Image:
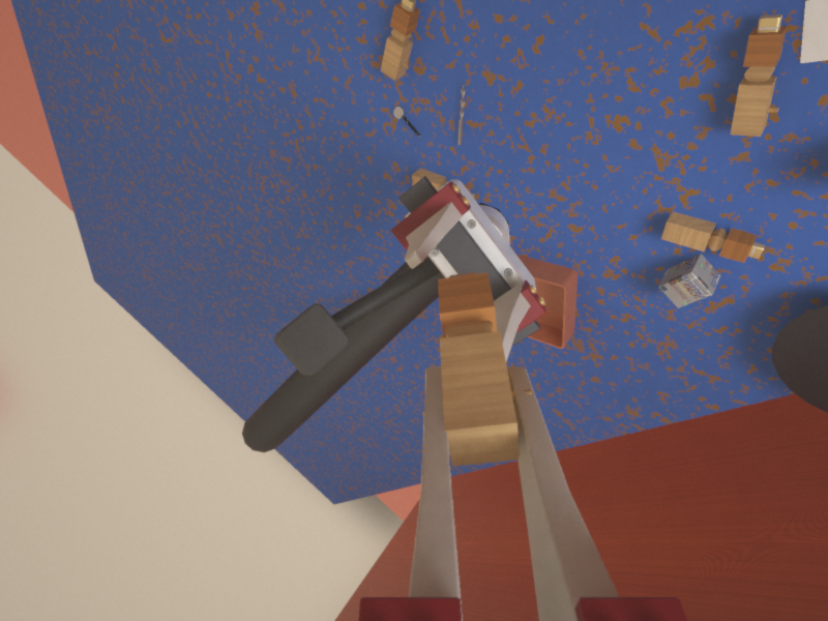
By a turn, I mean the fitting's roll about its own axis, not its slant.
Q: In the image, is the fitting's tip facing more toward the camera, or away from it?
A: Away
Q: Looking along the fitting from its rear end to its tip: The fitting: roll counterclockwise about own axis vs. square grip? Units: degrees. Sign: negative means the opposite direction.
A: +10
